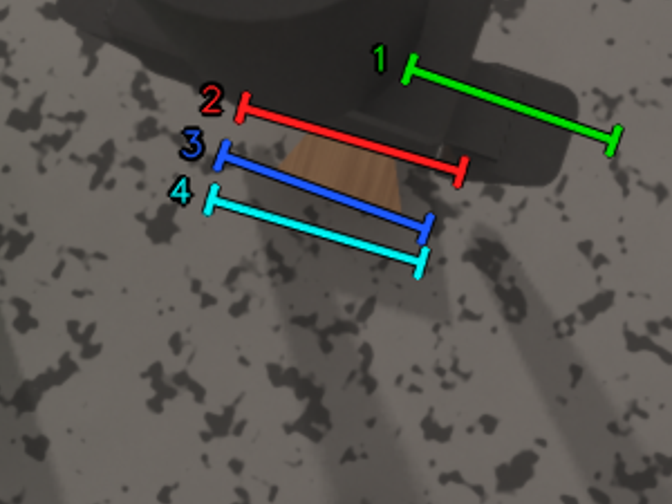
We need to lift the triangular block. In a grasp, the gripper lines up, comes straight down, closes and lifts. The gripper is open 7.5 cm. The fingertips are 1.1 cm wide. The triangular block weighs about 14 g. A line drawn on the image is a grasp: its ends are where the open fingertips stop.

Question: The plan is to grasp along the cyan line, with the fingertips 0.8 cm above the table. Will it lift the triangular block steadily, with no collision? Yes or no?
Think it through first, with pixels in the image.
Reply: Open fingertips: [211, 199] and [421, 262]
Way in: clear.
Between the pads: nothing. They close 0.7 cm to the side of it.
Answer: No
